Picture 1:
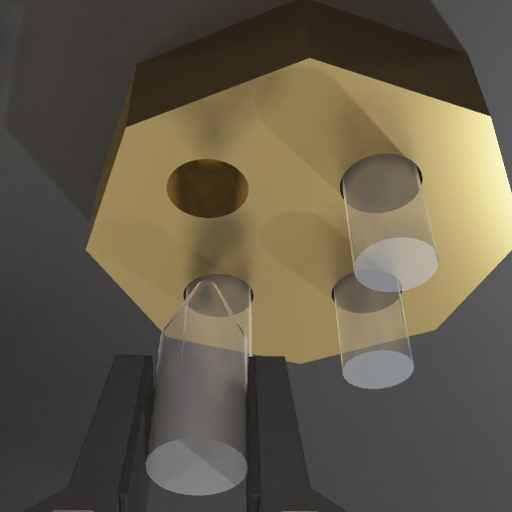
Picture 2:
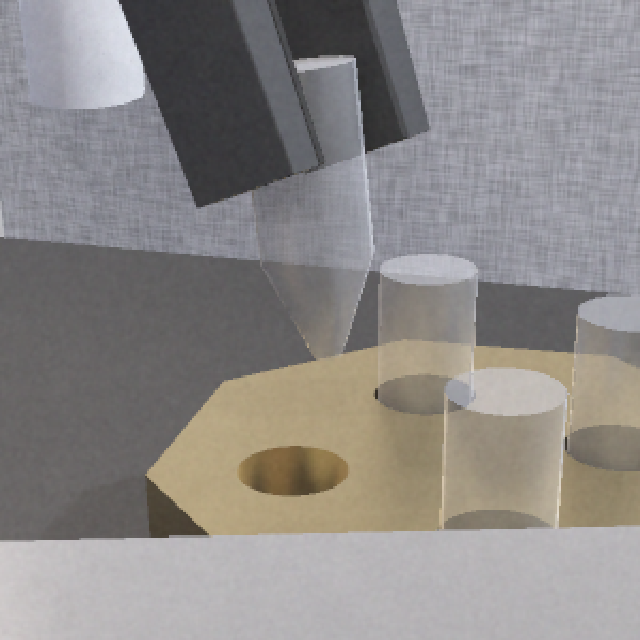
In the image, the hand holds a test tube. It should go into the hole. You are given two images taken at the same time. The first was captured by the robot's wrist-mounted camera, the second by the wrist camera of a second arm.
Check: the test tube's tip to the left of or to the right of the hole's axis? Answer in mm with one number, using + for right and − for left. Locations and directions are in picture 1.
1
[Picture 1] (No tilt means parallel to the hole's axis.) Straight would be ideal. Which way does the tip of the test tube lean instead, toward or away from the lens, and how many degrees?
Away from the lens, 7.1°
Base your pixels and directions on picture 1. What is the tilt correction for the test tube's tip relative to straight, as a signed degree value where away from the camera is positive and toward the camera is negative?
-7.1°
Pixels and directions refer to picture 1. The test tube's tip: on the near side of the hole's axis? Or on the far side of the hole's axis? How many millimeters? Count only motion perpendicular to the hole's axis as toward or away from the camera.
far side, 9 mm
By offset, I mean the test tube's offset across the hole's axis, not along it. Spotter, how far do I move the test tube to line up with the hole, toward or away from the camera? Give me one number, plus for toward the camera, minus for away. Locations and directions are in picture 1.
+9 mm
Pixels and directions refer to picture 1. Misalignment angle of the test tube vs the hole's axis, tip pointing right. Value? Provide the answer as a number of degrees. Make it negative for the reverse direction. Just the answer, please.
0.6
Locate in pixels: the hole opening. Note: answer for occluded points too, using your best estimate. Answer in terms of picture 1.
(207,189)
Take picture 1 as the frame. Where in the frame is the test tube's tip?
(206,287)
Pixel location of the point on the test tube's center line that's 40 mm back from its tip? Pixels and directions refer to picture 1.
(198,430)
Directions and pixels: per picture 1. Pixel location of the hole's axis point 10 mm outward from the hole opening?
(206,218)
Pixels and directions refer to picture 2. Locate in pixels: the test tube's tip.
(328,355)
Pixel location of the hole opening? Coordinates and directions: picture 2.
(292,470)
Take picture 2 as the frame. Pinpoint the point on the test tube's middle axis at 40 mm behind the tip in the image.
(301,118)
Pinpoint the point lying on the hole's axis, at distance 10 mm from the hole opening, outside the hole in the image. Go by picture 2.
(291,420)
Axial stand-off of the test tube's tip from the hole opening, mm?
25 mm
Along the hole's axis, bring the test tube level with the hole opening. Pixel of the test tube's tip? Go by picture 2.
(329,482)
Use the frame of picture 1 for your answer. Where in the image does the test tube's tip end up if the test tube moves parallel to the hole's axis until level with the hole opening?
(209,213)
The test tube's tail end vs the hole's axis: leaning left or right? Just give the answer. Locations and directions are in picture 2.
left
